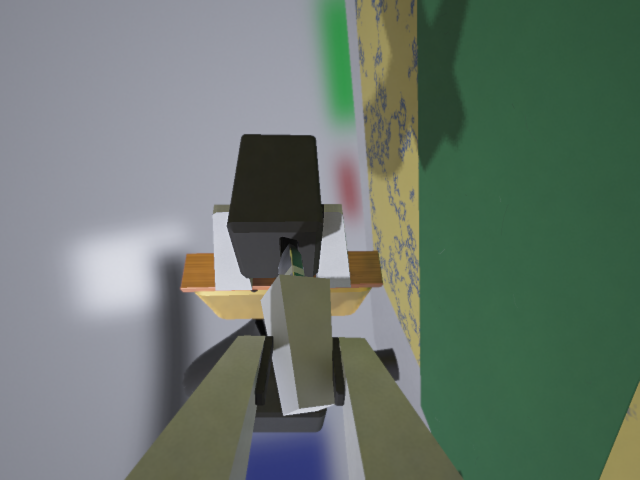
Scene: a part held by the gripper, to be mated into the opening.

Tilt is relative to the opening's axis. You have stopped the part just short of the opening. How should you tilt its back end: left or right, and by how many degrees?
Left, 6°

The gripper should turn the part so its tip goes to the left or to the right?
So the tip goes to the right.

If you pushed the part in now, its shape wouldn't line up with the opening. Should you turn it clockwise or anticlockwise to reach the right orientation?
Turn it anticlockwise.

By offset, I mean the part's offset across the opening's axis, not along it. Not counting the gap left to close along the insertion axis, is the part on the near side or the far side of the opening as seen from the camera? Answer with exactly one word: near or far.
near

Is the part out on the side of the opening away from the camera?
No

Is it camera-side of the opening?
Yes.

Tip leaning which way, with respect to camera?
Toward the camera.

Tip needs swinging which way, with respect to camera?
Away from the camera.
